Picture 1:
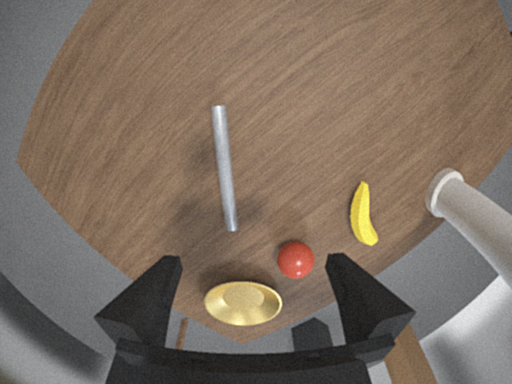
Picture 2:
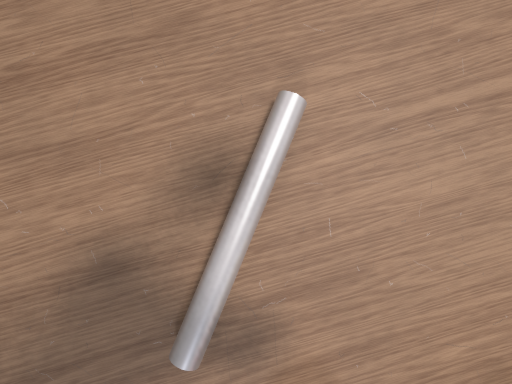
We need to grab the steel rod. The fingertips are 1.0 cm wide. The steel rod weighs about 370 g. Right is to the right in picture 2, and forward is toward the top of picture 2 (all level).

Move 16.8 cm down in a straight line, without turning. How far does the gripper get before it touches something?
All the way
